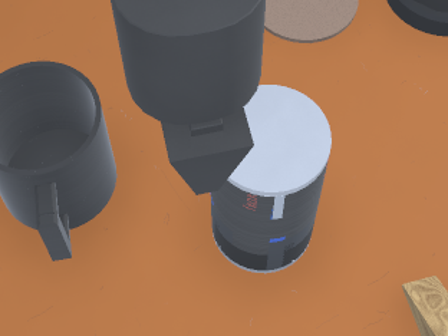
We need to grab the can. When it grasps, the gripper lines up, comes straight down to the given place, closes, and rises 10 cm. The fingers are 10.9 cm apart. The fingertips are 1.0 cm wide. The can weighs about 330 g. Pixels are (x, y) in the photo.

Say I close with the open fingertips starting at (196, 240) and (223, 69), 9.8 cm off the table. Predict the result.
It slips out as the fingers close.
